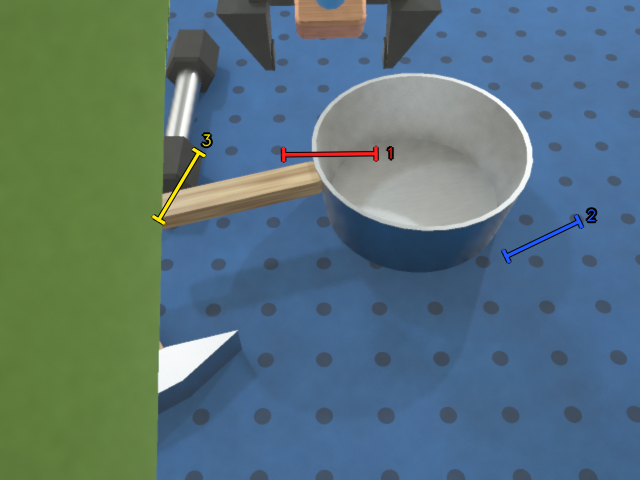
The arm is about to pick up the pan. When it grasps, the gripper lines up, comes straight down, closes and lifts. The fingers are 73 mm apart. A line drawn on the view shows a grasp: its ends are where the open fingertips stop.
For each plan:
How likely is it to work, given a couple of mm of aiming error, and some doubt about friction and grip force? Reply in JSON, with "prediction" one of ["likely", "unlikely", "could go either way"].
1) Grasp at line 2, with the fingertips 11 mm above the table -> {"prediction": "unlikely"}
